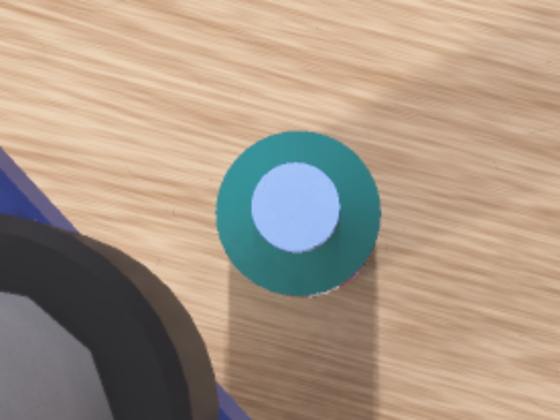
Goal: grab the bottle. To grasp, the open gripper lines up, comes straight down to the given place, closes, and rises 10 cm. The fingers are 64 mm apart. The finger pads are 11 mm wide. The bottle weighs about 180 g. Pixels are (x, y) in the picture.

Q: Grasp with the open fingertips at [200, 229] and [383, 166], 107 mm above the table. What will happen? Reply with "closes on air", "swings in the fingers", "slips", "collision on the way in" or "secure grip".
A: secure grip
